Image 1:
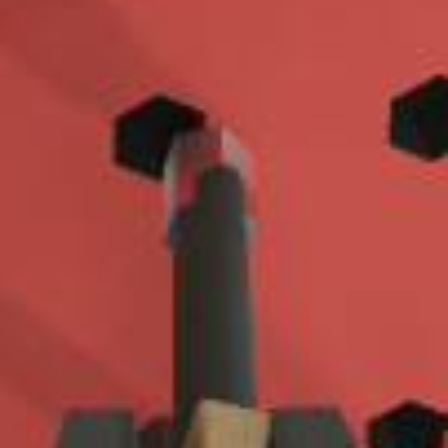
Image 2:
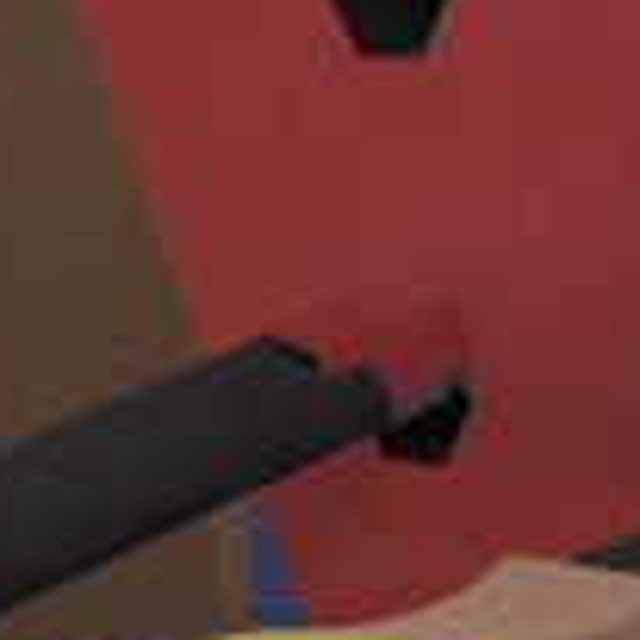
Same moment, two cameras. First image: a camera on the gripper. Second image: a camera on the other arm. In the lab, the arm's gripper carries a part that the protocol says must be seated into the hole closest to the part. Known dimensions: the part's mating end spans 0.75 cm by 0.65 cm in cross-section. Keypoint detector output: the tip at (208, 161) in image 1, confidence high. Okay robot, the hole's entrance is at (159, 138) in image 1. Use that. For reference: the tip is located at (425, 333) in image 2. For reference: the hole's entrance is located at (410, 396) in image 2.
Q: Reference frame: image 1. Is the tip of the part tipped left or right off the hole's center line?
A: Right
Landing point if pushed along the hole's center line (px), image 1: (206, 155)

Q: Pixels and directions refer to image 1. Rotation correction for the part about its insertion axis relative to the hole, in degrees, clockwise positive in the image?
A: -16

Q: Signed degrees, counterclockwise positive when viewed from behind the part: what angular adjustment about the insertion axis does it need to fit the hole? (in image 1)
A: +16
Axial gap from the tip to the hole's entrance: 0.8 mm
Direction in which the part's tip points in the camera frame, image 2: [0.70, -0.30, 0.65]
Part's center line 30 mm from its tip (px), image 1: (213, 384)
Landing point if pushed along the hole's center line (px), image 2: (435, 331)

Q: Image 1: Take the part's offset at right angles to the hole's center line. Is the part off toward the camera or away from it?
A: away

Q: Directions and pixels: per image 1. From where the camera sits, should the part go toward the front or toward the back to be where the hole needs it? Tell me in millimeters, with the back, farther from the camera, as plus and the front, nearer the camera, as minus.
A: -2.7 mm
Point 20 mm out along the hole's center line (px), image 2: (160, 476)

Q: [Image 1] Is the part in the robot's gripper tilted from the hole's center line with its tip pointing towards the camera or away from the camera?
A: Away

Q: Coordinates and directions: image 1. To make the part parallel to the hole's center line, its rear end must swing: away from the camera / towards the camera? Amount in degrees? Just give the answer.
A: Away, 4°
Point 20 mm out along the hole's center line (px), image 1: (191, 286)
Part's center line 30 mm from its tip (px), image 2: (16, 521)

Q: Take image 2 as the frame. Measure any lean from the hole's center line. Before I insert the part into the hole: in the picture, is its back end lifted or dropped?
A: Dropped

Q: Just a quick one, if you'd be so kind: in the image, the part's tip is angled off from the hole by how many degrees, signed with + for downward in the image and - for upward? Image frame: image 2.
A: -6°
